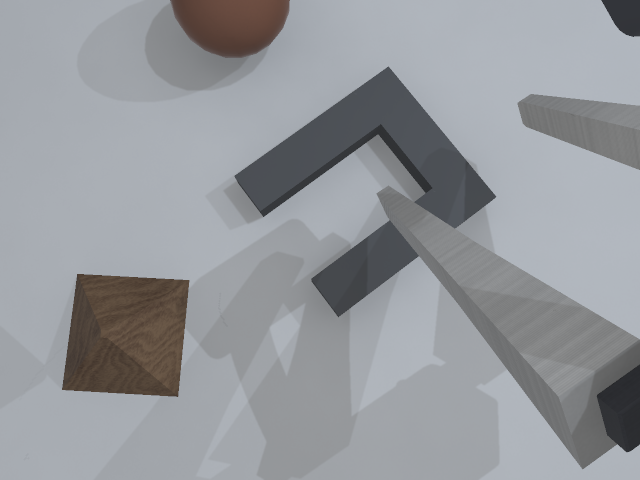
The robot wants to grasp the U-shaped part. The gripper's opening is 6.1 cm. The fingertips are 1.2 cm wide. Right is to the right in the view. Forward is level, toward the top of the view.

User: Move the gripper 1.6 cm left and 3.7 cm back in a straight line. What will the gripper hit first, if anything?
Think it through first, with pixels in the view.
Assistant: Path of the gripper's tip: [456, 154] to [418, 248]
Height above the table: 3.5 cm to 3.5 cm
Nothing is in the way.
Answer: Nothing
